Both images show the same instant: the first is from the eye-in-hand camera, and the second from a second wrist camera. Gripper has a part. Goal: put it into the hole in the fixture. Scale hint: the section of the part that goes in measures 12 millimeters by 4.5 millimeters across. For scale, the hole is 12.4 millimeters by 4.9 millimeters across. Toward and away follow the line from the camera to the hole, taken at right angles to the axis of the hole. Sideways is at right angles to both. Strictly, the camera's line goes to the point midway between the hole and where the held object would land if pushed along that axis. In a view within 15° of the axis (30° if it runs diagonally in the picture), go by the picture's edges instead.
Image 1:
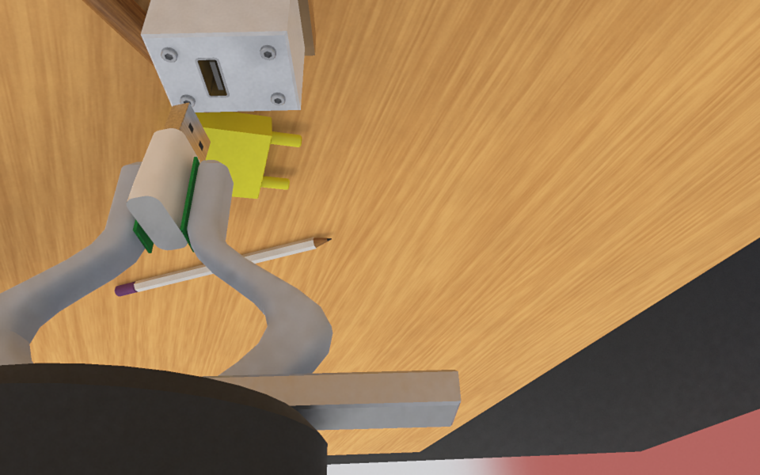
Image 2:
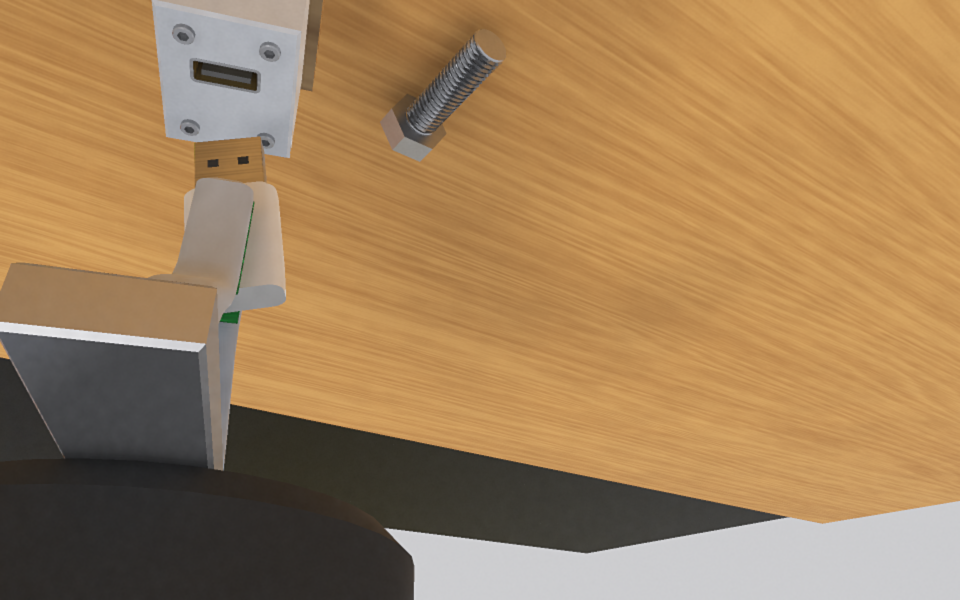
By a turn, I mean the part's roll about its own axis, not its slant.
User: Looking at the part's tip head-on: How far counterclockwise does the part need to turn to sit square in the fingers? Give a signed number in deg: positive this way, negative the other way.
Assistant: 11.5
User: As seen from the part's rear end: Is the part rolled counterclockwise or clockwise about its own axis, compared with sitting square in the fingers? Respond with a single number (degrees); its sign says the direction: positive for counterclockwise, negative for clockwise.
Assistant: 11.5
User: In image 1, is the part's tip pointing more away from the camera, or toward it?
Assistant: Away
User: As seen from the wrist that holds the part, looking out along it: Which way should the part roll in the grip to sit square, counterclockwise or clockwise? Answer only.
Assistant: Clockwise
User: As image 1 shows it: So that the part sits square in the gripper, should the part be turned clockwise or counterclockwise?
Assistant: Clockwise
